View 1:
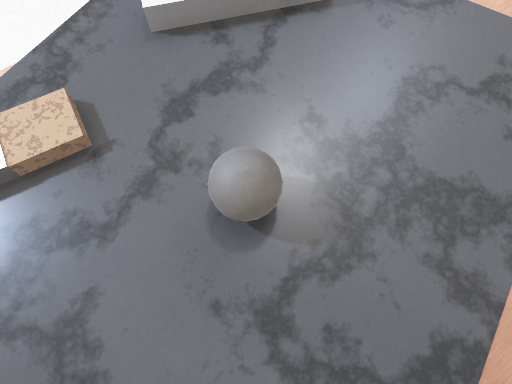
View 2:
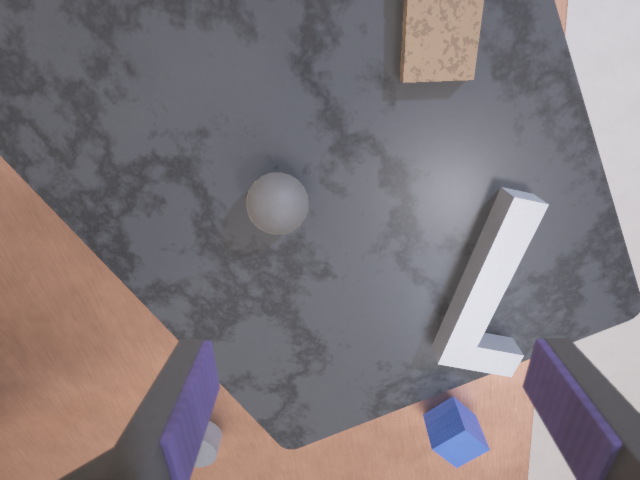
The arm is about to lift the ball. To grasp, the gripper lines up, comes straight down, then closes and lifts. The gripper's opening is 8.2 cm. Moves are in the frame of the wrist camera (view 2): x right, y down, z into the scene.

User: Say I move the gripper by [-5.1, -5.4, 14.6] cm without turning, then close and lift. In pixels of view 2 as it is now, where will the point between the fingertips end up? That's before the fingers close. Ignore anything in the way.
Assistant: [262, 207]

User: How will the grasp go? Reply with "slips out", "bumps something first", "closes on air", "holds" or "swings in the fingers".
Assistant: holds

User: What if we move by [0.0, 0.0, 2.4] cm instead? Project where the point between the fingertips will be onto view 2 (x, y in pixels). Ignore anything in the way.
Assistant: [360, 339]

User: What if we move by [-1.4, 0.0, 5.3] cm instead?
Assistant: [317, 320]
